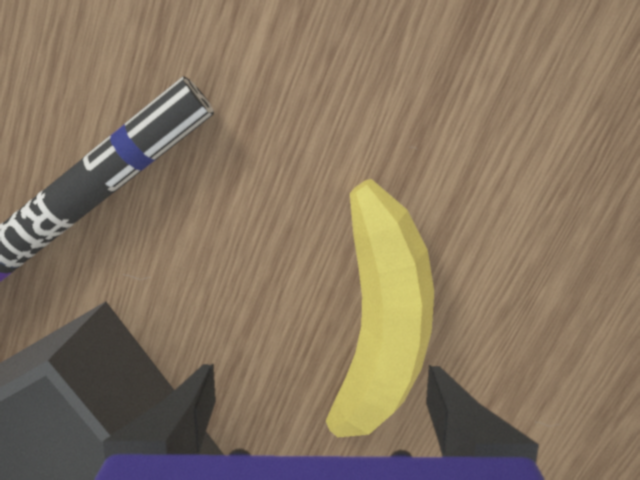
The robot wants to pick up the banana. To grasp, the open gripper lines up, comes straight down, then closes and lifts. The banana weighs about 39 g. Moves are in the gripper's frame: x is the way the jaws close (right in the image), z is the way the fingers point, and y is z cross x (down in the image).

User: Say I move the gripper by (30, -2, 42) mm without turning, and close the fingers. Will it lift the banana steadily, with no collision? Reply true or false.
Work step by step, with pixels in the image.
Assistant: Open fingertips: (313, 319) and (484, 320)
Their height above the table: 10 mm
Way in: clear.
The fingers overlap it by 14 mm from their tips.
Width at the pads: 27 mm
Once gripped, the pads press on it about 5° from head-on.
Weight: about 39 g
Center of mass: (385, 326), 4 mm horizontally from the middle of where it's gripped
The pads can hold that.
Answer: true

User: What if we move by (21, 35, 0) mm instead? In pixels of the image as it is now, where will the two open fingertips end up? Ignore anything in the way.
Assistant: (282, 474) and (482, 475)

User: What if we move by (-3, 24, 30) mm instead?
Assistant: (225, 394) and (400, 395)

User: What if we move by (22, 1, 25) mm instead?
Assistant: (289, 348) and (474, 349)

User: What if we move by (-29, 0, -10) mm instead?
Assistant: (110, 400) and (335, 402)
